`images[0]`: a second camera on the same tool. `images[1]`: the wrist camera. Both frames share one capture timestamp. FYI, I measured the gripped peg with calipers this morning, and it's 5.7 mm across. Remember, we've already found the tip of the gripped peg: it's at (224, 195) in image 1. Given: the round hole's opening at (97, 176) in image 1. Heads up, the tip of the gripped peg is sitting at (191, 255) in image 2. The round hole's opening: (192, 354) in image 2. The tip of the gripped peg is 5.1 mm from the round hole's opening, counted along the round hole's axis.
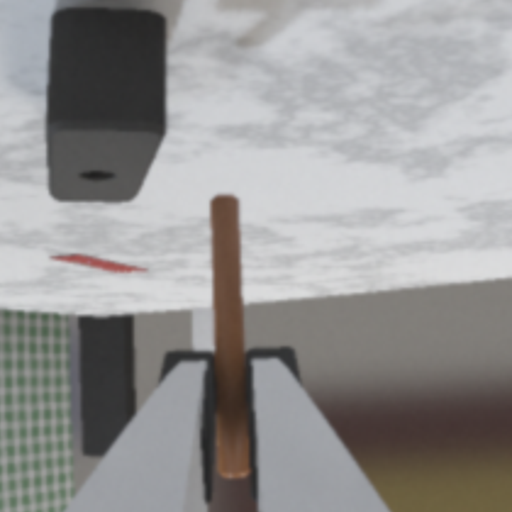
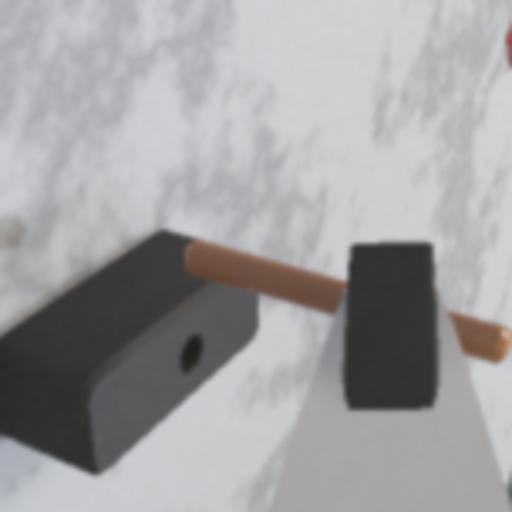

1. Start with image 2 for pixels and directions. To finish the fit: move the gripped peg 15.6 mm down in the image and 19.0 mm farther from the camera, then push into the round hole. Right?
Yes. It's already straight, so go ahead.
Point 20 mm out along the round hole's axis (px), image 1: (97, 278)
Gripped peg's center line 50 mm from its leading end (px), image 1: (233, 462)
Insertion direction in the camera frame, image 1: [-0.04, -0.99, 0.15]
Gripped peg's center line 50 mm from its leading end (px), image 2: (491, 342)
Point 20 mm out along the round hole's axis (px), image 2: (291, 387)
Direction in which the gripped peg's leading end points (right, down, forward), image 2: [-0.91, -0.26, 0.33]
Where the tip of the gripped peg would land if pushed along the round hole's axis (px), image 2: (165, 247)
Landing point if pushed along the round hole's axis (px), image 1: (223, 170)
